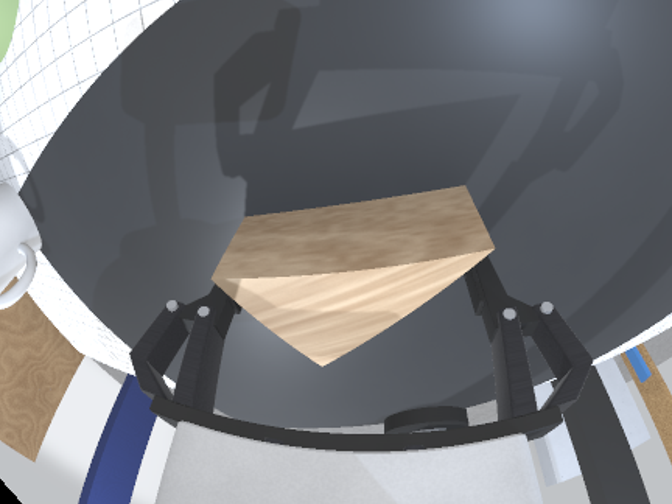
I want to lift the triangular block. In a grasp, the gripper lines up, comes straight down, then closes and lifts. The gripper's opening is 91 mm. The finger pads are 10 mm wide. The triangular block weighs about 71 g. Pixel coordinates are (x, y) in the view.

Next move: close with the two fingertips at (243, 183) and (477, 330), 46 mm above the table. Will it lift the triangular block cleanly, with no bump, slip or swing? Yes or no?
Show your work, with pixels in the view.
Way in: clear.
Between the pads: nothing. They close 7 mm short of it.
Answer: No
